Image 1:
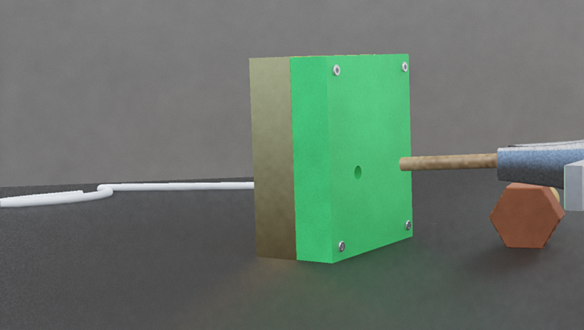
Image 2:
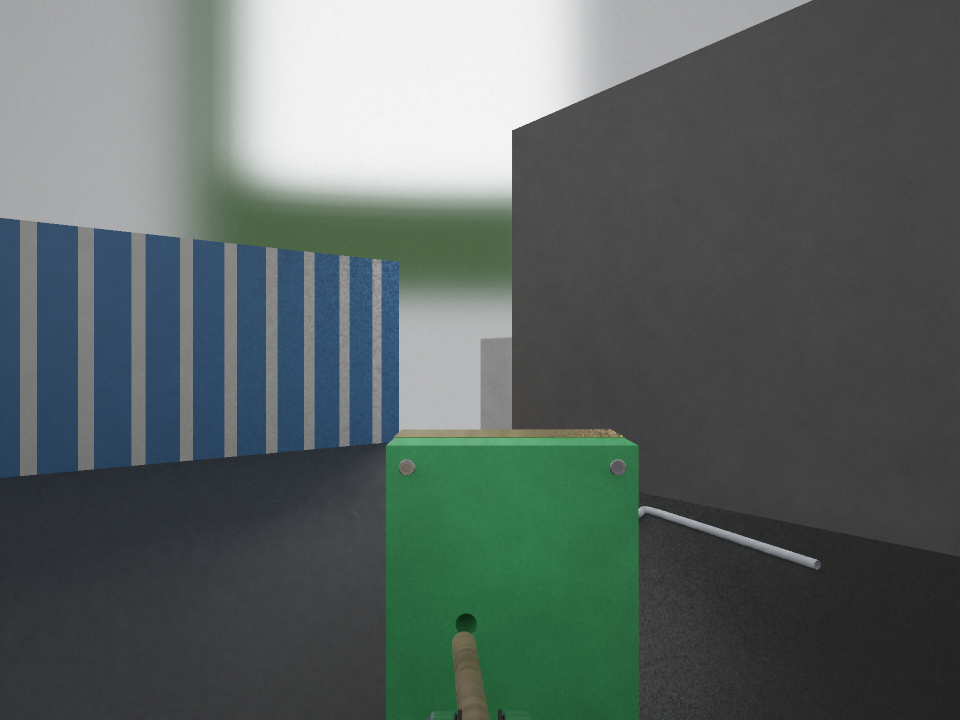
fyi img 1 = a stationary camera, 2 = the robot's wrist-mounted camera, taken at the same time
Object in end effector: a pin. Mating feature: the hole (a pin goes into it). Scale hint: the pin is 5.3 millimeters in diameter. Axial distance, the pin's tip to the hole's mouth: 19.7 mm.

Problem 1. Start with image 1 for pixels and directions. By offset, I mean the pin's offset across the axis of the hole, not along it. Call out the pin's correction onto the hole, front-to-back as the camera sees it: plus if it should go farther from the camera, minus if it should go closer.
+0.6 mm

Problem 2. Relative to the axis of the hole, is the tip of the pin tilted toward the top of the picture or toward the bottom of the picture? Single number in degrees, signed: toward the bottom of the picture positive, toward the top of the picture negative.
4

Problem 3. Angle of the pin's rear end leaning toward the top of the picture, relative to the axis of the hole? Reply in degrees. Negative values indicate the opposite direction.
4

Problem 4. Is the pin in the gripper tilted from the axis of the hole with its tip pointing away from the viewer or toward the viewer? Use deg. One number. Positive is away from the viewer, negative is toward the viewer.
-4
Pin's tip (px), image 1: x=401, y=164
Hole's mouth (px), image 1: x=357, y=172
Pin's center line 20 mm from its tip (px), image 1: x=451, y=162
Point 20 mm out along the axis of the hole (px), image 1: x=403, y=174
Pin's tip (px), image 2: x=463, y=643
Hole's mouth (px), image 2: x=466, y=624
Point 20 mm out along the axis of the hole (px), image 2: x=464, y=661
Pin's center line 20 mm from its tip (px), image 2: x=469, y=683
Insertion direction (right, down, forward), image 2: [0.00, 0.00, 1.00]
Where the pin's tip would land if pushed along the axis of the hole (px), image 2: x=465, y=609
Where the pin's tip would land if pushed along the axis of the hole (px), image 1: x=357, y=162

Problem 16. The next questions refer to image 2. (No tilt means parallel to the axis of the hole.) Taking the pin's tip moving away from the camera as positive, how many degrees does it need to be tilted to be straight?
-3°

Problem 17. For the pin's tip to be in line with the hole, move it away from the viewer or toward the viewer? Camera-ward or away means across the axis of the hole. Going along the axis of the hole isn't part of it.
Away
